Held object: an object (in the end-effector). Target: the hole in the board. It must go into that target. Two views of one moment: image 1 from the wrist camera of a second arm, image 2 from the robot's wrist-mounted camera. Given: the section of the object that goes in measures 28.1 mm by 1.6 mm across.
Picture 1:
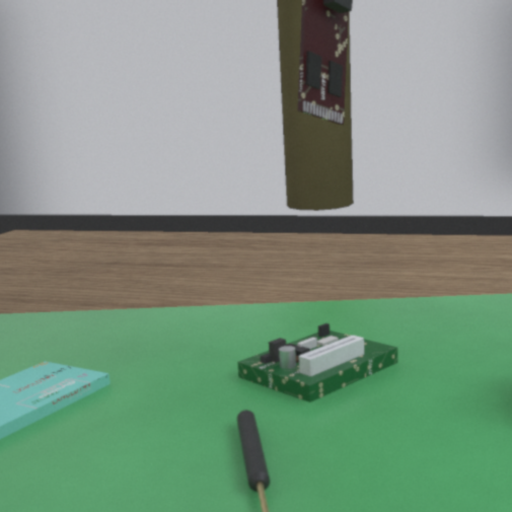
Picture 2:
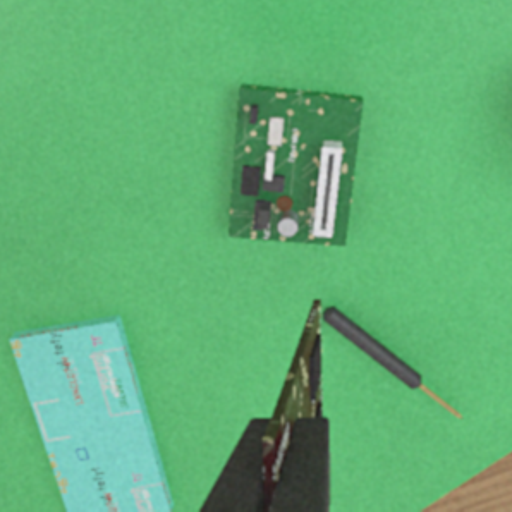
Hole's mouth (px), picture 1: (332, 346)
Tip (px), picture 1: (321, 118)
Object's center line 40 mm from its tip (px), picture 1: (325, 12)
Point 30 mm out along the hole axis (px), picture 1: (329, 275)
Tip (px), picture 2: (318, 362)
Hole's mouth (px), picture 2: (327, 192)
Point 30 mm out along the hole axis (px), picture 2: (325, 232)
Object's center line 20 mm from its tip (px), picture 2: (307, 405)
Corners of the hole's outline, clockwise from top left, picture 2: (328, 153), (334, 154), (326, 230), (320, 230)
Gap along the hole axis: 91.6 mm
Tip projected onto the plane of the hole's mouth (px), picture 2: (325, 194)
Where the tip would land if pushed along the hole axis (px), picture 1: (330, 347)

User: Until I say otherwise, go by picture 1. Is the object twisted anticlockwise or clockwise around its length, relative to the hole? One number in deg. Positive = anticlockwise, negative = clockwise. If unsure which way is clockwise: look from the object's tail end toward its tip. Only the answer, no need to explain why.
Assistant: 8

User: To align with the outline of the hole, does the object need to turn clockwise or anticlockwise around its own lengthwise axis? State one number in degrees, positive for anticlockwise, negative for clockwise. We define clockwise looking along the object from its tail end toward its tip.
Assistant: -8

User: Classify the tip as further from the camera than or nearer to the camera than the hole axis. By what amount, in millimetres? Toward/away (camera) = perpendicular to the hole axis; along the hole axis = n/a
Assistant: Nearer, 0.2 mm

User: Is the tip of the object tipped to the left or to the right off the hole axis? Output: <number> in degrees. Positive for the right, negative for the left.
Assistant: -5

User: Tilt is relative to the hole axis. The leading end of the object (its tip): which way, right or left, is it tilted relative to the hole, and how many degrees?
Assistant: Left, 5°

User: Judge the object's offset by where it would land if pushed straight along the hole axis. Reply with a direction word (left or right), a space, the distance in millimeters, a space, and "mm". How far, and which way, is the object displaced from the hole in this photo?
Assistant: left 0.9 mm

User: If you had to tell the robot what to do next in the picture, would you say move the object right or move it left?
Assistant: I'd say move it right.

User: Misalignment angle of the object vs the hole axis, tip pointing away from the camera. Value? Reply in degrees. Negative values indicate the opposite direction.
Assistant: -14

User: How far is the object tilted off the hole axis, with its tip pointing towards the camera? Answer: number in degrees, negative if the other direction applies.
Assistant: 14

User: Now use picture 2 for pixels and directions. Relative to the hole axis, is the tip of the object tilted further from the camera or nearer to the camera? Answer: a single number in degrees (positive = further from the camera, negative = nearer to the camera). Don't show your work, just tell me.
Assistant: 14

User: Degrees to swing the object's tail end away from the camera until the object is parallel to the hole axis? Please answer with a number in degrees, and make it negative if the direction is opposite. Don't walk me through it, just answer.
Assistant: 14
